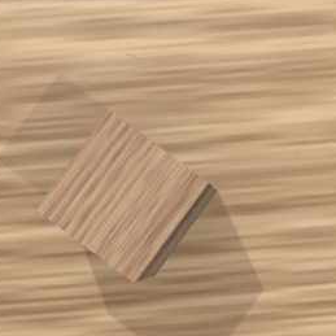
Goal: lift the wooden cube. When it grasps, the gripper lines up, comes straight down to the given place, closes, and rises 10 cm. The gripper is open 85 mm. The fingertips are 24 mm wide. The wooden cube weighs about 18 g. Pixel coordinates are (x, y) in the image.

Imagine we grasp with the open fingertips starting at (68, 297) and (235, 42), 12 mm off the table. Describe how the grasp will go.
It's held firmly, and lifts cleanly.
